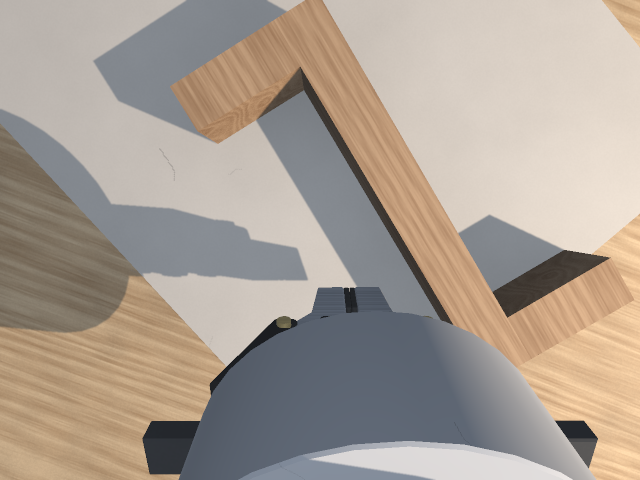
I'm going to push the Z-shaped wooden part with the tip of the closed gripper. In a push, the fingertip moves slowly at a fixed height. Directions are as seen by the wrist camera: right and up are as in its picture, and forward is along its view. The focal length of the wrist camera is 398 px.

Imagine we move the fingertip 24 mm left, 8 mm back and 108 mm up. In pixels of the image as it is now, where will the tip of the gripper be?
(285, 8)

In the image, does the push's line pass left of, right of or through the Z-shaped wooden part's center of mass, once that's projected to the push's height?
Left of it

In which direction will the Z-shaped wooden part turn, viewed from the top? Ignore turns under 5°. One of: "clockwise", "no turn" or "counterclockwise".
clockwise

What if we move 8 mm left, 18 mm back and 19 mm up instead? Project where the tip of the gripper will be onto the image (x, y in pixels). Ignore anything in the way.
(329, 254)

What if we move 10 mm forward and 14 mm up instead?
(346, 265)
